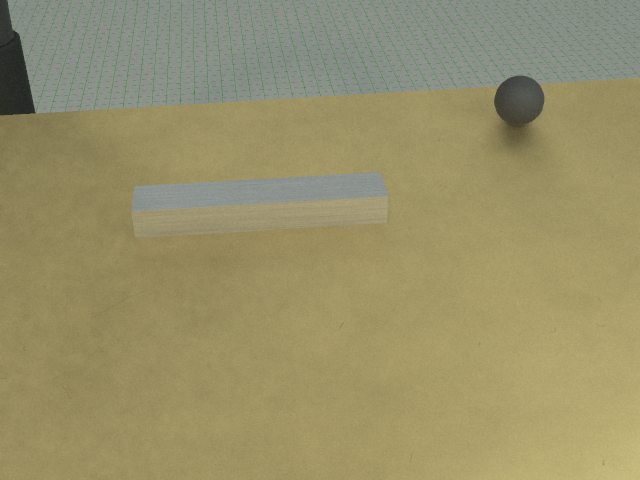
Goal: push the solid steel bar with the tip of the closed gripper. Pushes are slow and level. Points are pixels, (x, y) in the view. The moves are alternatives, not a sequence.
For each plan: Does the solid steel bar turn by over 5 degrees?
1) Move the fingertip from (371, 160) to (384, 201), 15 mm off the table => Yes.
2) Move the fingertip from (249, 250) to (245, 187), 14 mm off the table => Yes.
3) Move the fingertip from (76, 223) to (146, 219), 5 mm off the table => No.
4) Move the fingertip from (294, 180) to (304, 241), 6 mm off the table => Yes.
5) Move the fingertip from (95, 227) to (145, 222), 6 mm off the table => No.
